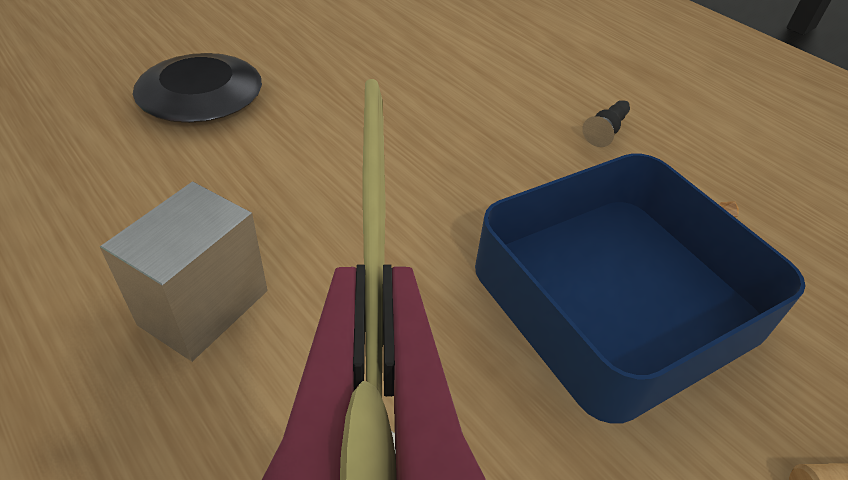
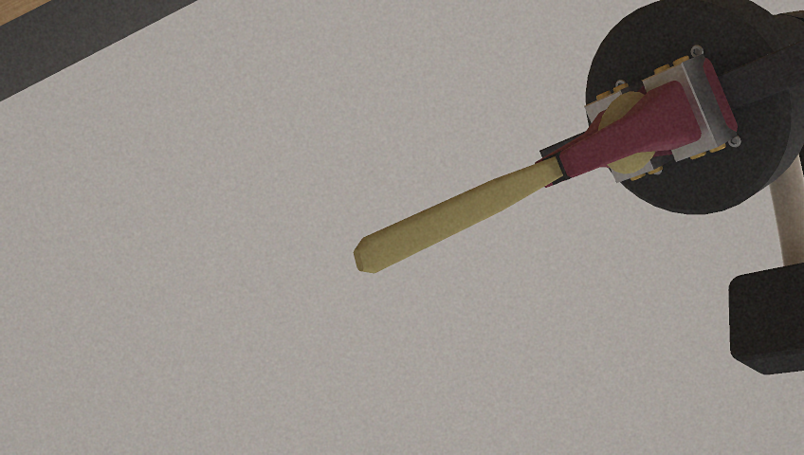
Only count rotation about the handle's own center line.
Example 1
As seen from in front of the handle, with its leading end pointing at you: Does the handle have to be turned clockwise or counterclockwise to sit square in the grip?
Counterclockwise
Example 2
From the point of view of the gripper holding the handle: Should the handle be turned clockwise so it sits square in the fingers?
Yes
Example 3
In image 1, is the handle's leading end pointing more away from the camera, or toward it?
Away
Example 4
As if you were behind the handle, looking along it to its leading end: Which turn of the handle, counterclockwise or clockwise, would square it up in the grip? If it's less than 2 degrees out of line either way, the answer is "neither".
Clockwise
